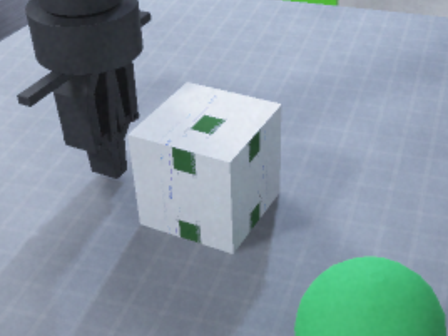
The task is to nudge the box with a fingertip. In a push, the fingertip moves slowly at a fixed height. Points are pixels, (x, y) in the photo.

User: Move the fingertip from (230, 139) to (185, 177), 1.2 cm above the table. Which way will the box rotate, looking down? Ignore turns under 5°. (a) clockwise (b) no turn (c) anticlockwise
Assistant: c
